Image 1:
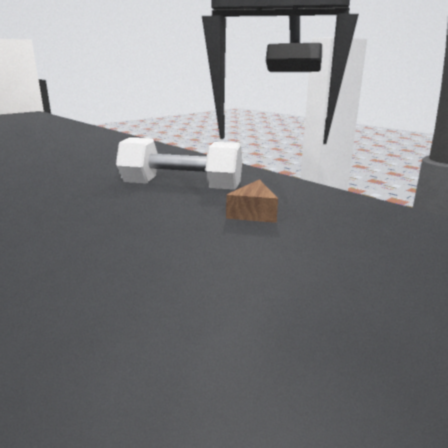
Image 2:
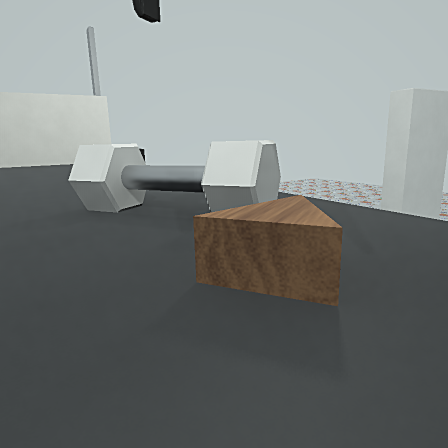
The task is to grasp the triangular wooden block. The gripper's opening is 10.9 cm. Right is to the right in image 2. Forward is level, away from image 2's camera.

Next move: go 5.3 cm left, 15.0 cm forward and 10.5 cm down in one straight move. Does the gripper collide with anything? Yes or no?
Yes
